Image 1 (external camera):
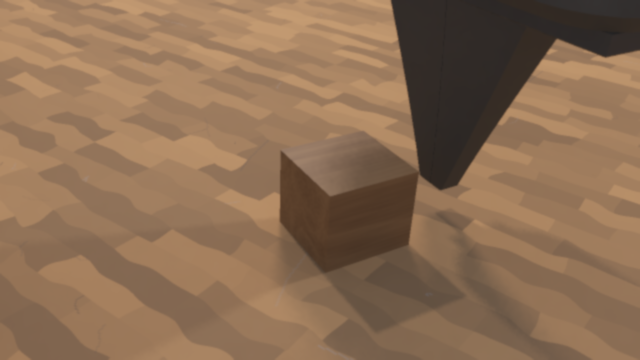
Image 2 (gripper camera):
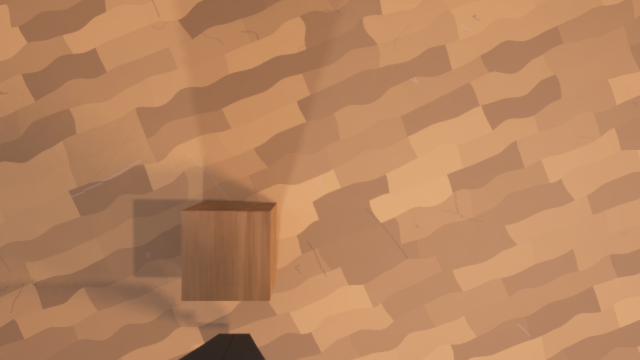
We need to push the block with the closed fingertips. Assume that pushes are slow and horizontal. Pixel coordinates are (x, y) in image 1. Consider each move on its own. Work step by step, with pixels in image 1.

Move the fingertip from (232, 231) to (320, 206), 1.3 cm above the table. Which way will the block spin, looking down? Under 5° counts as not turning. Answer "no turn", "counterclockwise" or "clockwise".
Center of mass: (345, 197)
The line of the push goes through the center of mass.
That leaves almost no lever to turn it.
Answer: no turn

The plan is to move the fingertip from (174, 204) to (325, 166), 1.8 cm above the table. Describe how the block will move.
Center of mass: (345, 197)
Looking along the push, its line passes 1.4 cm left of the center of mass.
Pushing on the left turns it clockwise.
Answer: It slides, and turns clockwise by about 25° (seen from above).

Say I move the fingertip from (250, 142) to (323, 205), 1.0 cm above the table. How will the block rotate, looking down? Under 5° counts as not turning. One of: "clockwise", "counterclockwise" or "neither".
Center of mass: (345, 197)
Looking along the push, its line passes 0.5 cm right of the center of mass.
Pushing on the right turns it counterclockwise.
Answer: counterclockwise
